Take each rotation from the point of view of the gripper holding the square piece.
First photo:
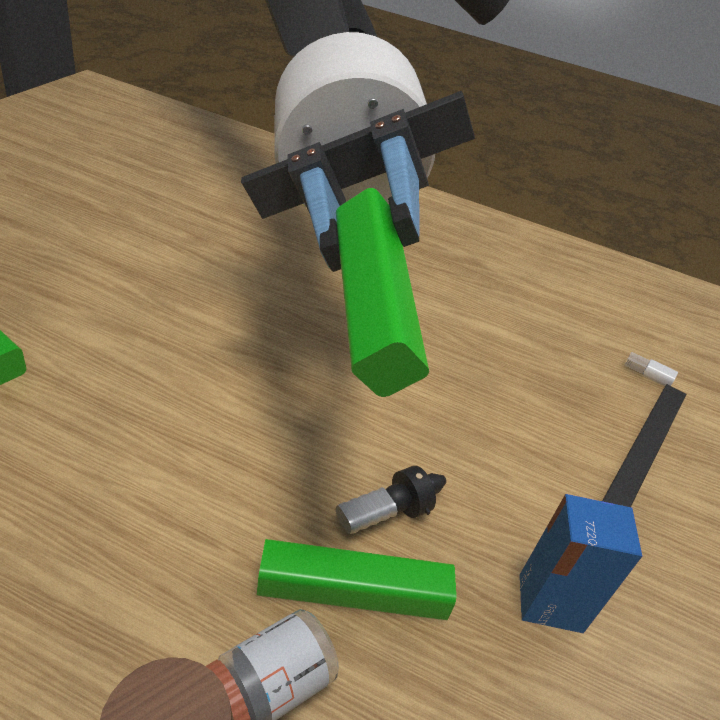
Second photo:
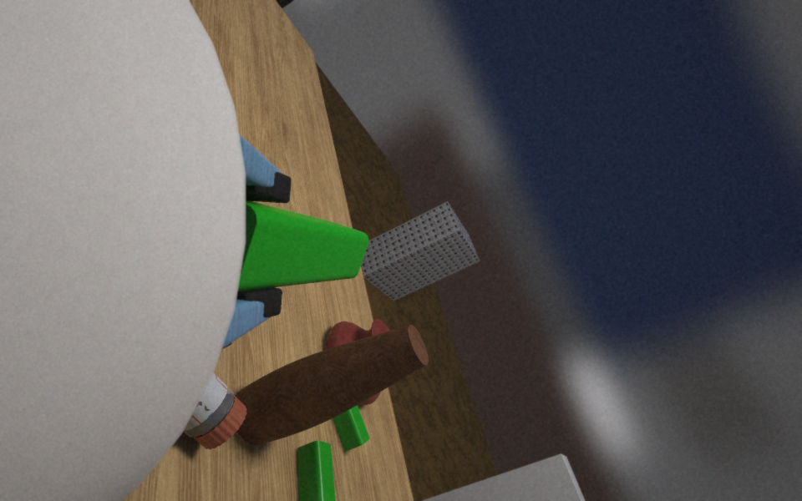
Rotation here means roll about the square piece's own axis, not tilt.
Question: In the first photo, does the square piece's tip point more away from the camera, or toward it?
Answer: Toward

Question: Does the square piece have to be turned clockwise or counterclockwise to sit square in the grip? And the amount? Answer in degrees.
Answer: Counterclockwise, 14 degrees
